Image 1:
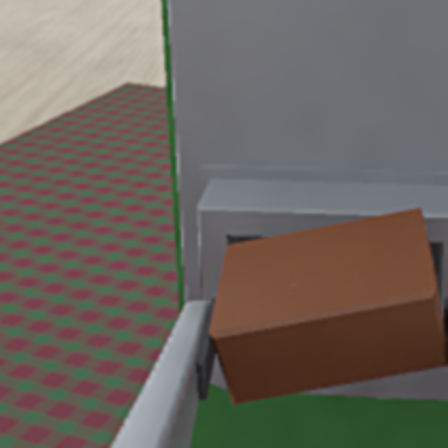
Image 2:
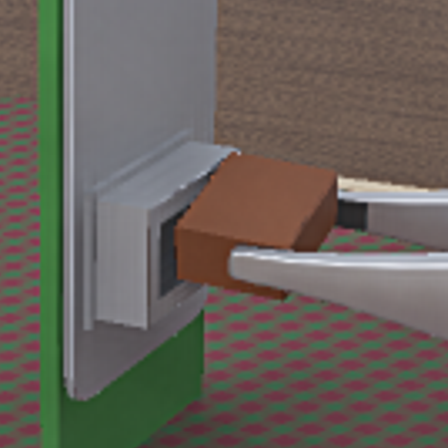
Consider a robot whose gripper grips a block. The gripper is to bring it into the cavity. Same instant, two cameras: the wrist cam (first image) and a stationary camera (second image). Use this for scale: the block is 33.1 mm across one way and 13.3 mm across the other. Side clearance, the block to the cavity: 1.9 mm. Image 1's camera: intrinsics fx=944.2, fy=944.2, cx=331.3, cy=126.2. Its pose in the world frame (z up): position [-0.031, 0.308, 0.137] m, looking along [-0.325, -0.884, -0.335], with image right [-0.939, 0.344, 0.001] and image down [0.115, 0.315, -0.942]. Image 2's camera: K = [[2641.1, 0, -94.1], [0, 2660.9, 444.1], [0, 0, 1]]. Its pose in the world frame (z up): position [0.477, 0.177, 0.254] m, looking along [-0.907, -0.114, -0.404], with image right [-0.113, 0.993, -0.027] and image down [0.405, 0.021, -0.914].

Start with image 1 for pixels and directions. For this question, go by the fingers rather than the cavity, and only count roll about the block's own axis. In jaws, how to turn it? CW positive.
+13°
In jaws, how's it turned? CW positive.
-13°
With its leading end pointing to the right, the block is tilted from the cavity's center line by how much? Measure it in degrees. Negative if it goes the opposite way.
-5
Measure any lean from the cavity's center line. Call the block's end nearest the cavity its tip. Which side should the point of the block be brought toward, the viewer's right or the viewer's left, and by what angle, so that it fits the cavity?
The viewer's right, 5°
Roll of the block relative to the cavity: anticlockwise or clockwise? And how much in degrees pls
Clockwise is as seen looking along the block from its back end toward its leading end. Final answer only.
13° anticlockwise
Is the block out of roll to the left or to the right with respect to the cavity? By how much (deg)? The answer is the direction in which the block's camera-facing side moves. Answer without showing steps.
13° left
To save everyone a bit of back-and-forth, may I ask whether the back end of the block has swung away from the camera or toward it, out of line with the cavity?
Away
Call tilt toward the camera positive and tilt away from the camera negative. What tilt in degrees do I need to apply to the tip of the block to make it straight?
-3°
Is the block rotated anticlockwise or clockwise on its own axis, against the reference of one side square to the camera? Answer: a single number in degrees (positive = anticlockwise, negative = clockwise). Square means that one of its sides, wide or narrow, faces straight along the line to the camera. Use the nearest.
+13
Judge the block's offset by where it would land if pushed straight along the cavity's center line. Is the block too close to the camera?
Yes.
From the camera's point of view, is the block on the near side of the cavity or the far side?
The near side.
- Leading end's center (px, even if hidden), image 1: [331, 257]
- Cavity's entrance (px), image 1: [334, 283]
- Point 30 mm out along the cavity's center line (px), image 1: [319, 386]
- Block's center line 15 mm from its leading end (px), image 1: [331, 308]
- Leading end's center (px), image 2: [201, 213]
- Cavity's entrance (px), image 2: [195, 236]
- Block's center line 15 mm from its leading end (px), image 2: [265, 226]
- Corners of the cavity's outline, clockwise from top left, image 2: [159, 224], [231, 175], [229, 248], [158, 299]
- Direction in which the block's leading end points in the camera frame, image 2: [-0.89, -0.22, 0.39]
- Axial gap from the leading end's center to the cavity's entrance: 1.4 mm
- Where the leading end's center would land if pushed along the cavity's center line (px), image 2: [195, 212]
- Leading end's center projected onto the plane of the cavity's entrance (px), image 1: [332, 254]
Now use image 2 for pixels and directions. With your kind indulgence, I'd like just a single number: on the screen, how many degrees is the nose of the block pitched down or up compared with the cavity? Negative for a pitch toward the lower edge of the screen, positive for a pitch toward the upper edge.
+2°
